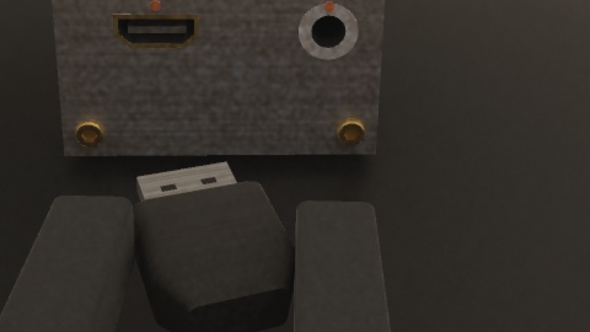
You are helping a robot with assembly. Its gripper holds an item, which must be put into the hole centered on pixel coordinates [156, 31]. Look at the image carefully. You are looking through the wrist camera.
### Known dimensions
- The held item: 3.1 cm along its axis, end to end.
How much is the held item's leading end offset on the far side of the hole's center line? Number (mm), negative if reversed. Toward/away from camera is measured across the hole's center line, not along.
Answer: 6

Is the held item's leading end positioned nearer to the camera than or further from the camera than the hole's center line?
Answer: further

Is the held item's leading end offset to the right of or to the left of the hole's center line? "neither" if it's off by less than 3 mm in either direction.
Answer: right

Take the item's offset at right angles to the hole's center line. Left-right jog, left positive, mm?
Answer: 9 mm

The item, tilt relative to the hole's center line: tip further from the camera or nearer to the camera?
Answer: nearer

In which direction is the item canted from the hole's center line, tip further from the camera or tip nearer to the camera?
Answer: nearer

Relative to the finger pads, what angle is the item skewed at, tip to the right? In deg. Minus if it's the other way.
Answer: -20.5

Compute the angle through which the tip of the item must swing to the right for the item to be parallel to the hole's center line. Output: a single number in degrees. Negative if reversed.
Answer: 18.5
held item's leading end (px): [182, 180]
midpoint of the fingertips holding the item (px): [215, 230]
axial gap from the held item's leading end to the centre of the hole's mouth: 44 mm
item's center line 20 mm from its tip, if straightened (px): [172, 254]
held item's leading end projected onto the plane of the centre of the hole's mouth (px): [196, 67]
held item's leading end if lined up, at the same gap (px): [129, 135]
